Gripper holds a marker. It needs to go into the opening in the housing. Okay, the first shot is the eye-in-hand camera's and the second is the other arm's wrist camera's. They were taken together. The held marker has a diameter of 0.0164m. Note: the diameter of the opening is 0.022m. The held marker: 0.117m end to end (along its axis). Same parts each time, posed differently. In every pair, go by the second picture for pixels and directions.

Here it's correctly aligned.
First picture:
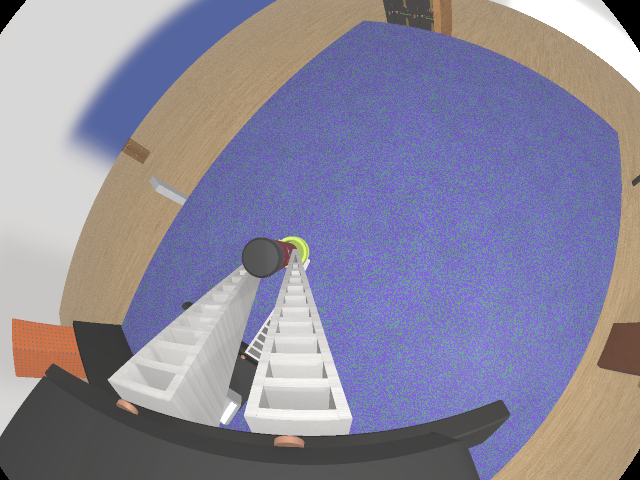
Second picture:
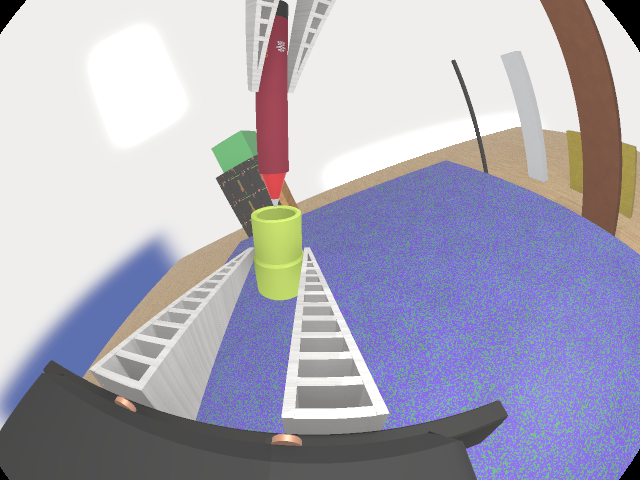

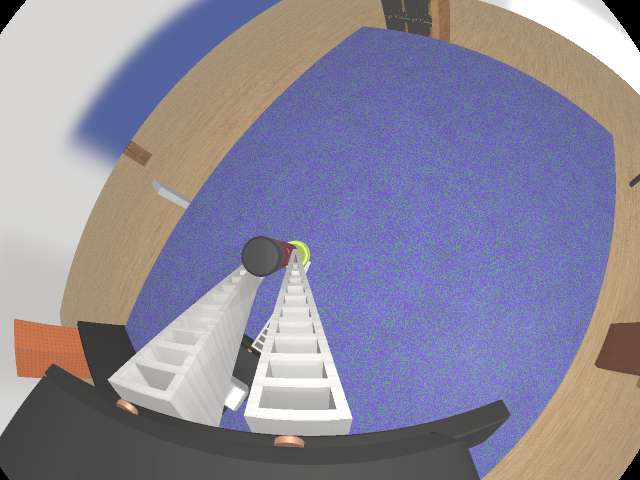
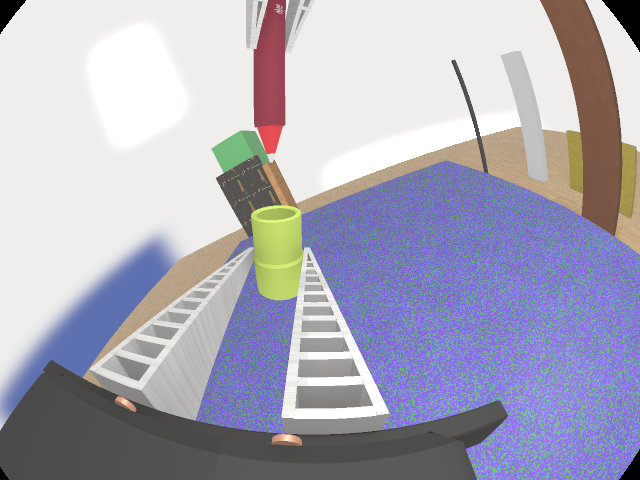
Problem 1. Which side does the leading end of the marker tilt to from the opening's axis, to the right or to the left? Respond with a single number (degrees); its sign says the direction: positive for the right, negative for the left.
0
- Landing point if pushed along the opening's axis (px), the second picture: [274, 211]
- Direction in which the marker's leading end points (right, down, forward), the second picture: [0.00, 0.88, 0.47]

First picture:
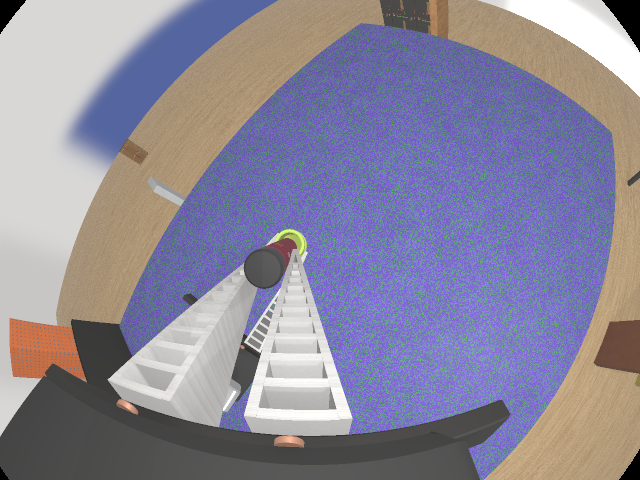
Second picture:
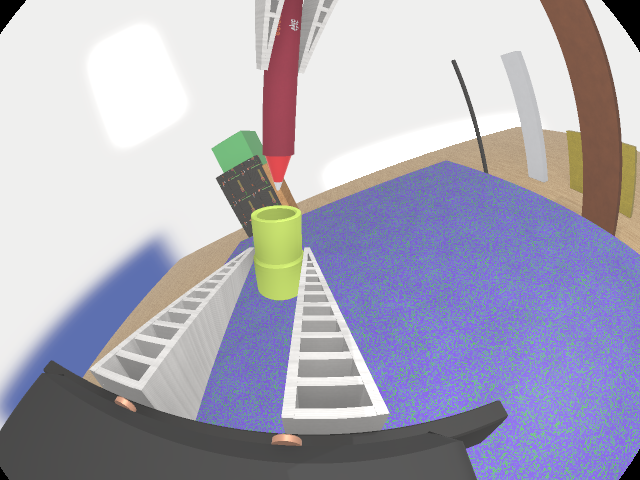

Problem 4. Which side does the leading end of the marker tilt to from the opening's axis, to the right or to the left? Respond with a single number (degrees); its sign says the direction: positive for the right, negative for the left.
-2
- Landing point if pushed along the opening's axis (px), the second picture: [279, 213]
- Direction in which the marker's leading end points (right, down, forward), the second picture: [-0.06, 0.84, 0.54]

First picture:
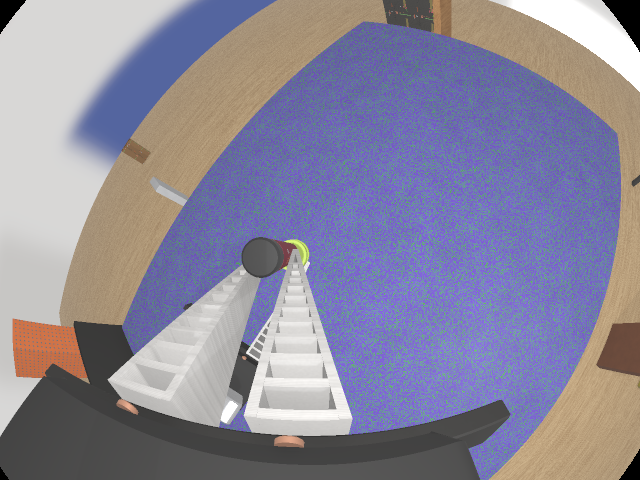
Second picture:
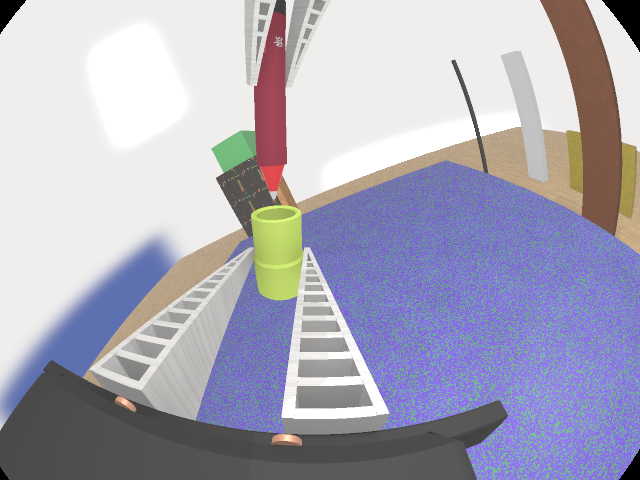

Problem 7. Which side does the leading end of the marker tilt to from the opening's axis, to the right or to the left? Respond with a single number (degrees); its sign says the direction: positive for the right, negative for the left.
0
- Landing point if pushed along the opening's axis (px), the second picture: [274, 211]
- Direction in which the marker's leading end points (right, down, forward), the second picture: [0.00, 0.88, 0.47]

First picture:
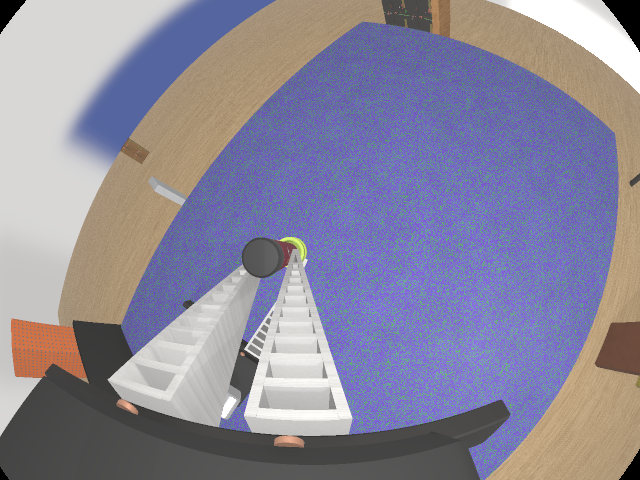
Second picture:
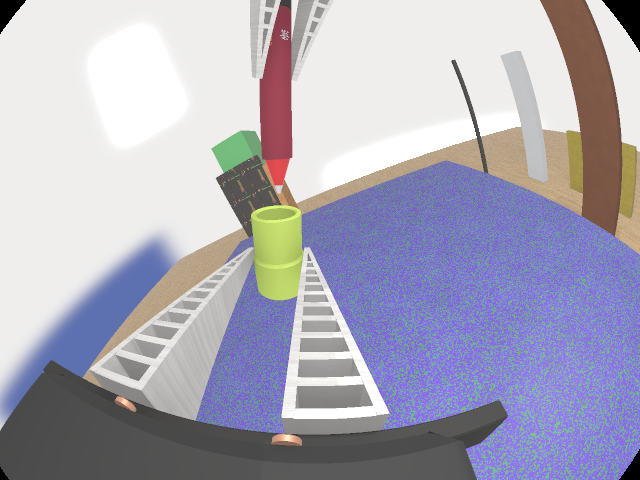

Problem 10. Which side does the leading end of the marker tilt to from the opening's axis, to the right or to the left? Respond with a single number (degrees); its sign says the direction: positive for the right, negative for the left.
0
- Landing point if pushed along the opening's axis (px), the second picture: [280, 211]
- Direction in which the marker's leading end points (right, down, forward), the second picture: [0.01, 0.88, 0.47]

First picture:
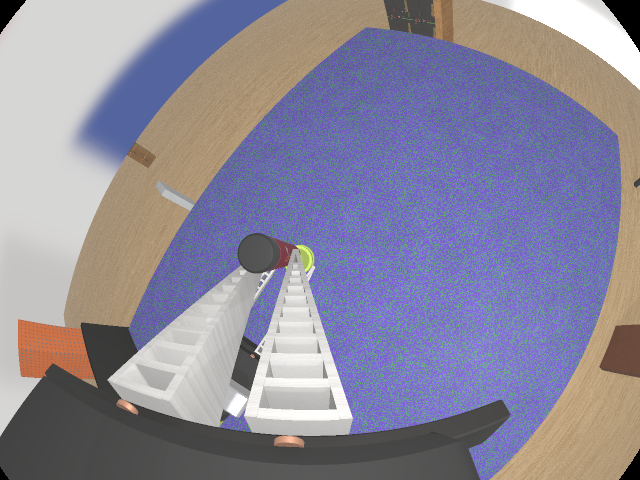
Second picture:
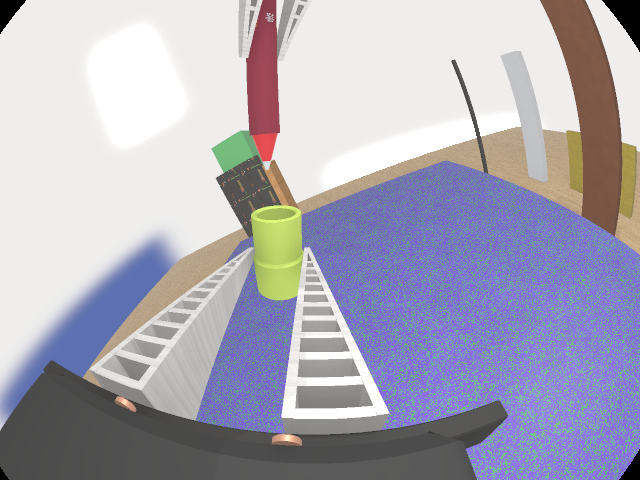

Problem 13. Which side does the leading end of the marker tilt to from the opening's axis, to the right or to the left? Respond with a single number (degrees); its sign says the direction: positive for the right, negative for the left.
2
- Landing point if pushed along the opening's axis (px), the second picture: [269, 210]
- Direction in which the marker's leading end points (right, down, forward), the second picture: [0.03, 0.88, 0.47]
